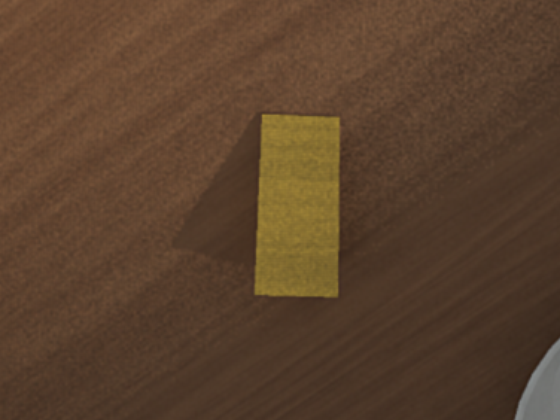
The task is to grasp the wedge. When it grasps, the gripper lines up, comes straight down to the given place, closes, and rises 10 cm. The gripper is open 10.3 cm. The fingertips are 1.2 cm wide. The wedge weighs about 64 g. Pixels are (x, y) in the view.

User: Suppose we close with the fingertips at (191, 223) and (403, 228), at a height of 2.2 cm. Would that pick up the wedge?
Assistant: Yes
